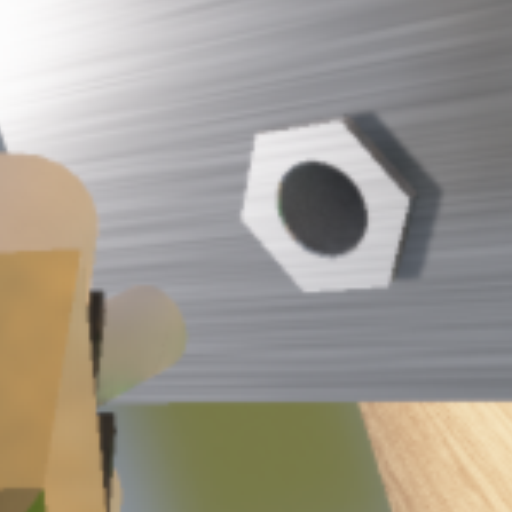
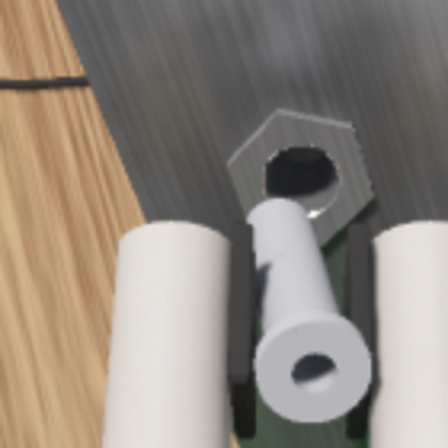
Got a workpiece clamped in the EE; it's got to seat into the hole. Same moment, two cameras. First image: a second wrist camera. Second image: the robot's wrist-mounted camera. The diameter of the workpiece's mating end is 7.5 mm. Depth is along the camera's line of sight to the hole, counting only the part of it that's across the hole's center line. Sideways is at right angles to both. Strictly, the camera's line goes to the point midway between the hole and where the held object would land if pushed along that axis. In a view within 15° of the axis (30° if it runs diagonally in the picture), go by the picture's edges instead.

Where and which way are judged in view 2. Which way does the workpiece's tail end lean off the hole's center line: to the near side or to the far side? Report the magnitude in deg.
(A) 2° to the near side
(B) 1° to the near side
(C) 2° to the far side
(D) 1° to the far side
A
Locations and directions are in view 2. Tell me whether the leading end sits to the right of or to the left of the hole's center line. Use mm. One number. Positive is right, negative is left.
-3
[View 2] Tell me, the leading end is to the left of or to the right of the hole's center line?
Left
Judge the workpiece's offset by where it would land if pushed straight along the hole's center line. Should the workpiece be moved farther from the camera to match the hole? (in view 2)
Yes
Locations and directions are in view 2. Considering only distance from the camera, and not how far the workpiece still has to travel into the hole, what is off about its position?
It is too close to the camera
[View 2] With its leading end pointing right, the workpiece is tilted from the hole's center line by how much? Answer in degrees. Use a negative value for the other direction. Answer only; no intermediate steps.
-6
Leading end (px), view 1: (151, 326)
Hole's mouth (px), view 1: (321, 210)
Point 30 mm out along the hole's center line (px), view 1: (135, 348)
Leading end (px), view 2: (278, 230)
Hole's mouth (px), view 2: (301, 181)
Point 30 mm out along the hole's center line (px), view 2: (301, 290)
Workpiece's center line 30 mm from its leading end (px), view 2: (311, 361)
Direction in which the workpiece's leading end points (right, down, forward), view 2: [-0.11, -0.43, 0.90]
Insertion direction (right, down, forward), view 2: [0.00, -0.46, 0.89]
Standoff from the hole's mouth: 23 mm
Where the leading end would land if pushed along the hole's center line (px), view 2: (281, 153)
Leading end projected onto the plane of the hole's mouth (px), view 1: (287, 226)
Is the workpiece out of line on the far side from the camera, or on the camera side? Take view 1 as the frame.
On the far side from the camera, 4 mm.
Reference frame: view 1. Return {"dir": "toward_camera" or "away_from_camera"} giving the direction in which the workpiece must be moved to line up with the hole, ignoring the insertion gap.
{"dir": "toward_camera"}
